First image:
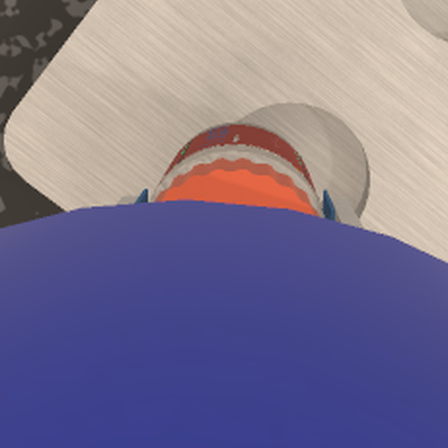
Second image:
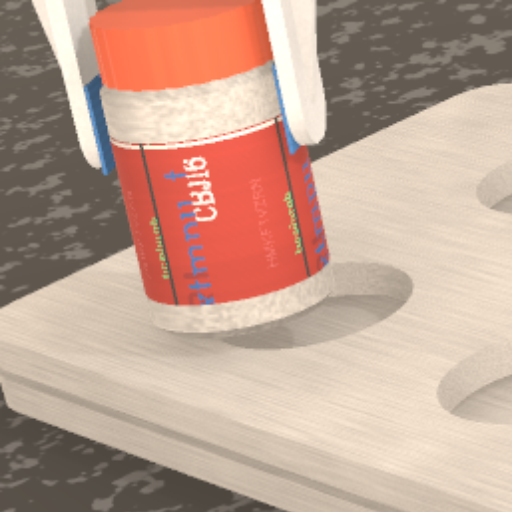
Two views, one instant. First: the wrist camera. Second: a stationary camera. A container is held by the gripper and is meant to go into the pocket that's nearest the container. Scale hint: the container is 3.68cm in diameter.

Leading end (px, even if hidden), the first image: (238, 193)
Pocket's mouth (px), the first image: (289, 182)
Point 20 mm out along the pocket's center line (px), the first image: (293, 206)
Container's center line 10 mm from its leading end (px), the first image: (237, 202)
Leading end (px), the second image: (245, 309)
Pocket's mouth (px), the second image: (312, 304)
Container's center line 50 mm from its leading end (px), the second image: (192, 67)
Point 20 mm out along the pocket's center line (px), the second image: (290, 212)
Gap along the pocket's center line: 1.6 mm
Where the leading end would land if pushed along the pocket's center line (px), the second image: (247, 316)
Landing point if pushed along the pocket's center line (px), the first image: (238, 191)

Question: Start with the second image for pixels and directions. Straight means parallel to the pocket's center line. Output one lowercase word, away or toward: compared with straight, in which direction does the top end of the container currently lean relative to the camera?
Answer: away

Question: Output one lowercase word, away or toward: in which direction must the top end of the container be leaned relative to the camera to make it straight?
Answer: toward

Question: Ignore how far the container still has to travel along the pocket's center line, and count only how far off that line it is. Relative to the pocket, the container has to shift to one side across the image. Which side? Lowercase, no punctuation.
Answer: right

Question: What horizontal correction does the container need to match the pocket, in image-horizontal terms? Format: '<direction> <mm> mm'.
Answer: right 13.0 mm

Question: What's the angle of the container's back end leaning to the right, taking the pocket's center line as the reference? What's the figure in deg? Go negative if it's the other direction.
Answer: 2

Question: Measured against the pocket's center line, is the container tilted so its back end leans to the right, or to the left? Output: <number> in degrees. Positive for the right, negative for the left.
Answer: 2

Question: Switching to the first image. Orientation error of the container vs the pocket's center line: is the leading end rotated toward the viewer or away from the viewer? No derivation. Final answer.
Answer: Away

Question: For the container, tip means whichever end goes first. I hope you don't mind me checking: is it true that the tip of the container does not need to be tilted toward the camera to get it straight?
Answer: No
